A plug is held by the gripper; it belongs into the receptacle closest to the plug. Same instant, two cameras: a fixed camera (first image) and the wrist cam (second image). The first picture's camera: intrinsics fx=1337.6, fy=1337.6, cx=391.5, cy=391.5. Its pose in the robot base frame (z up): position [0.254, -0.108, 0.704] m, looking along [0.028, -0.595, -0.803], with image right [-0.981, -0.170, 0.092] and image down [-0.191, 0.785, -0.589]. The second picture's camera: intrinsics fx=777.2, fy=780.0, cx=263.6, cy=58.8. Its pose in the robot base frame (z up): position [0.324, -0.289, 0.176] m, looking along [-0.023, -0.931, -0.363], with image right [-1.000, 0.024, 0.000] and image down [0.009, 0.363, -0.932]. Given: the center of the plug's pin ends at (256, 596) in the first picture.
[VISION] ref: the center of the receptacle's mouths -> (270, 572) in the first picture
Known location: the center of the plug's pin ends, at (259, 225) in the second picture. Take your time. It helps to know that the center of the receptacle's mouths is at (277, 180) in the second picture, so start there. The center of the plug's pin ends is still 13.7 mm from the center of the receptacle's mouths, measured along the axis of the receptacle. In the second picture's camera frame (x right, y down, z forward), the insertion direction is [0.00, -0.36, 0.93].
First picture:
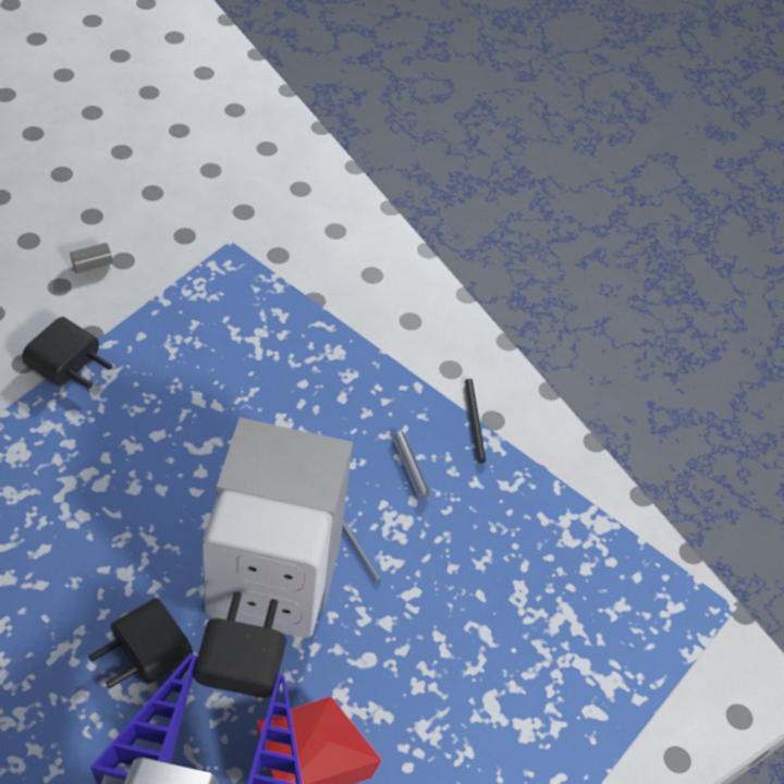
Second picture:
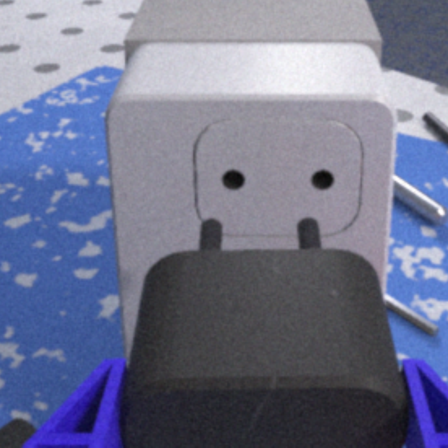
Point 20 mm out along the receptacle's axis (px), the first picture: (260, 607)
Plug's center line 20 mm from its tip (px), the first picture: (246, 632)
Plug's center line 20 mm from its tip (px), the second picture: (261, 295)
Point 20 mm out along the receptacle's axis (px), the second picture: (279, 233)
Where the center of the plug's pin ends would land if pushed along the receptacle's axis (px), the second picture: (260, 189)
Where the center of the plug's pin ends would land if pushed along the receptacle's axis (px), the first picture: (262, 573)
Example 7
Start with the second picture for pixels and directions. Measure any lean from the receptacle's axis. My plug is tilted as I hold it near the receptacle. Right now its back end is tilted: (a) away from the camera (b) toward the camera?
a
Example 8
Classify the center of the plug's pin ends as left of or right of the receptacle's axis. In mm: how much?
Left, 3.8 mm
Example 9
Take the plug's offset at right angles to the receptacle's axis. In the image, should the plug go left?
No
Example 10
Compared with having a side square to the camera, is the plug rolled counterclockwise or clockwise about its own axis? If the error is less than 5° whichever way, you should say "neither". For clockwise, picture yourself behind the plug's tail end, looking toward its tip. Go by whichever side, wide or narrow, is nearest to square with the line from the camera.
neither
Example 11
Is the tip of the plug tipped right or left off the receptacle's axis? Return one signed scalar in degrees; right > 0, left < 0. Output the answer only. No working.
-1
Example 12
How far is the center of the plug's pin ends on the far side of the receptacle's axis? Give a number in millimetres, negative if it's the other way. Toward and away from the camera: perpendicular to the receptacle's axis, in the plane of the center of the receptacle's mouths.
2.2
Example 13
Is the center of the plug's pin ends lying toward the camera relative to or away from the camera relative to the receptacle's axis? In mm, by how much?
Away, 2.2 mm
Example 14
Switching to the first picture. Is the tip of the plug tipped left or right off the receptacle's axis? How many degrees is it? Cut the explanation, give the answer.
Left, 1°
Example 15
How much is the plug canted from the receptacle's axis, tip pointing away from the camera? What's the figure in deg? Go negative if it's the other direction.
-3
